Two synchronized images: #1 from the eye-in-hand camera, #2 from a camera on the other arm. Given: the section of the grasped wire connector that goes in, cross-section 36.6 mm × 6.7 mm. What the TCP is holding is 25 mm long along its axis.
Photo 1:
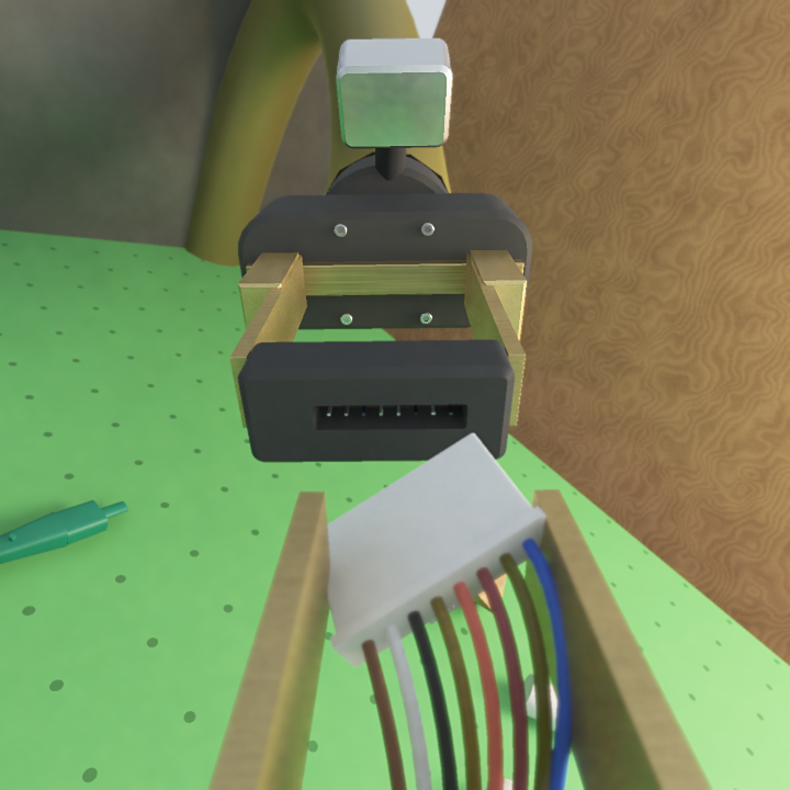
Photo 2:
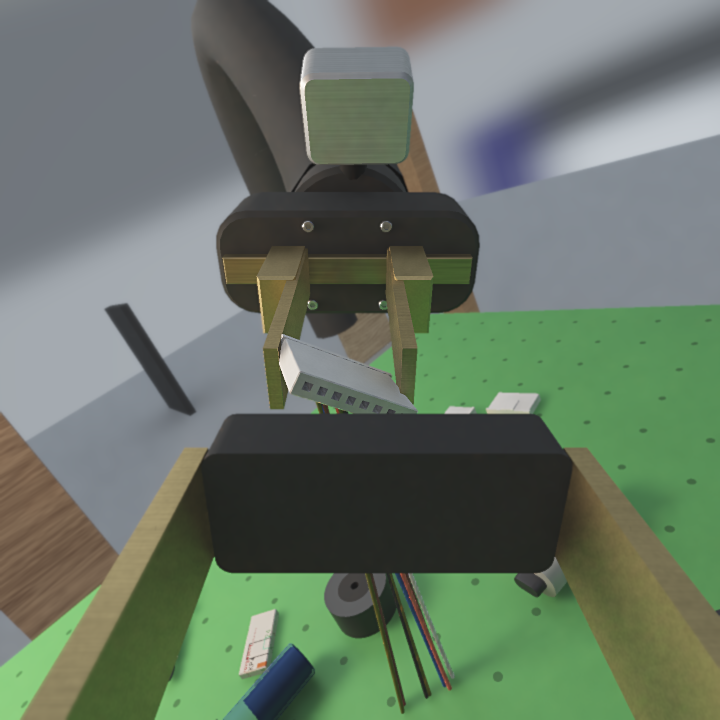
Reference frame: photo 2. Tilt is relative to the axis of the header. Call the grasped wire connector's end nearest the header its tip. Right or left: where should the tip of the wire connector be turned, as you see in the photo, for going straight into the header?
left
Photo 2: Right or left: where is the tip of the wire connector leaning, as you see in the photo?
right
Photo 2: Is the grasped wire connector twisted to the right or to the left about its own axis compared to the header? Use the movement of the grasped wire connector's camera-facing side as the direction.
Right
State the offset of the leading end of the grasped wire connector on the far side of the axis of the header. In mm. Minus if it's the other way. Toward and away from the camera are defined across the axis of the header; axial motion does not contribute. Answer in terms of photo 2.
0.1
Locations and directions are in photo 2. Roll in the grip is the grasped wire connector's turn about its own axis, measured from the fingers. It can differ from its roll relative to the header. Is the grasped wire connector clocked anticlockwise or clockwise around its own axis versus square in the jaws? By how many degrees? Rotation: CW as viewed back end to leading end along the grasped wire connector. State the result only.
27° anticlockwise
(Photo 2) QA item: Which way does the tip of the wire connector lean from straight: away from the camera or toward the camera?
The tip leans 2° away from the camera.
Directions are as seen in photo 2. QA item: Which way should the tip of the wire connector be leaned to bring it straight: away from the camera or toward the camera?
The tip should be leaned 2° toward the camera.
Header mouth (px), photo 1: [389, 417]
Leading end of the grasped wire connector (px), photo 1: [399, 492]
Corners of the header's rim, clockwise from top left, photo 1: [311, 406], [468, 404], [466, 428], [313, 430]
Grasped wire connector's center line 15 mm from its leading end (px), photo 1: [425, 547]
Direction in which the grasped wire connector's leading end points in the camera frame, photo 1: [-0.29, -0.47, 0.84]
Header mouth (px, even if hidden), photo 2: [367, 461]
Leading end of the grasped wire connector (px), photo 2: [357, 402]
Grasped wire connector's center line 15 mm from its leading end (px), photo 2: [342, 378]
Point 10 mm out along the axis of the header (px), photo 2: [367, 436]
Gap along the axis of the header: 26.6 mm
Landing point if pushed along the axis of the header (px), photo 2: [357, 461]
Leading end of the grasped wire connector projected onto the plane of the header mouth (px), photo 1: [399, 418]
